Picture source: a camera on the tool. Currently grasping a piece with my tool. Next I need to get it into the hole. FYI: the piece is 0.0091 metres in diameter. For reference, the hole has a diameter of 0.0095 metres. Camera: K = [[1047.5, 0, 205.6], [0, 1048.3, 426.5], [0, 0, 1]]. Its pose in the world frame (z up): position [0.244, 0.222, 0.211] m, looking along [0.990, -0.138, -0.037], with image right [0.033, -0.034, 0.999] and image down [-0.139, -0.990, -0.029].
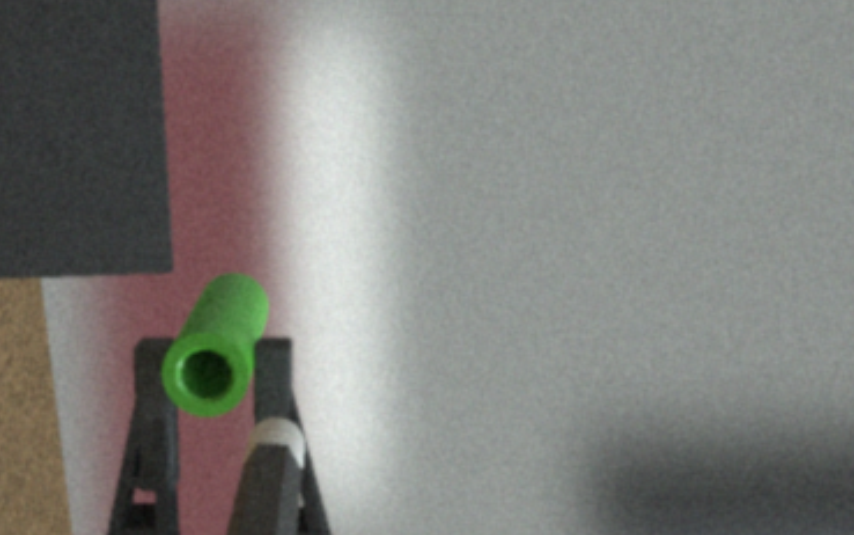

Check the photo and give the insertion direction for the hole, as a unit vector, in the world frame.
[0.97, 0.20, 0.10]

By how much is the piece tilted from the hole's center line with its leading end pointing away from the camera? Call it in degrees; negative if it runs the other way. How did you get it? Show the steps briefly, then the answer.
If it were straight, the piece would be seen about 21° from end-on
It's seen about 20° from end-on
Its back end leans 21 - 20 = 1° nearer to the camera, so its leading end points further from the camera
Answer: 1

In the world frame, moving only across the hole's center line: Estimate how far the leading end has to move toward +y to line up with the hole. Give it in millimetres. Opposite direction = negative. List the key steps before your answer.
Move to the right ≈ -14.9 mm, along [-0.03, -0.30, 0.95]
Move further from the camera ≈ 0.2 mm, along [0.22, -0.93, -0.29]
y: -14.9 × -0.3 + 0.2 × -0.93 = 4.3 mm
Answer: 4.3

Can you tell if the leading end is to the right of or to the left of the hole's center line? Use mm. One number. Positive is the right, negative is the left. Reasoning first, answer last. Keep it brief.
Leading end at (276, 442), hole at (205, 375)
Gap along the axis ≈ 23.6 mm
Pushed straight in, it lands at (284, 396)
Its miss has a component of 81.5 px to the right
Scale that way ≈ 5.46 px/mm
Offset = 81.5 / 5.46 = 14.9 mm
Answer: 14.9

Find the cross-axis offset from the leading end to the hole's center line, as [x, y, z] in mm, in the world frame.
[0.5, 4.3, -14.3]

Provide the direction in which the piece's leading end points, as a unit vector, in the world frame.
[0.98, 0.18, 0.09]

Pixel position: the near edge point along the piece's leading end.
(282, 422)

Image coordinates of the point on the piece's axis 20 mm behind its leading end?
(268, 488)

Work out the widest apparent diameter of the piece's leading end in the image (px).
44

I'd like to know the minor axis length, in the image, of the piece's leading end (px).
41

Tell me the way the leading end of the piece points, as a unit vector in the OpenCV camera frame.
[0.12, -0.32, 0.94]

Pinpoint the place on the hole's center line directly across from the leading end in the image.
(187, 418)

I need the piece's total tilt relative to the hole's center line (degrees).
1
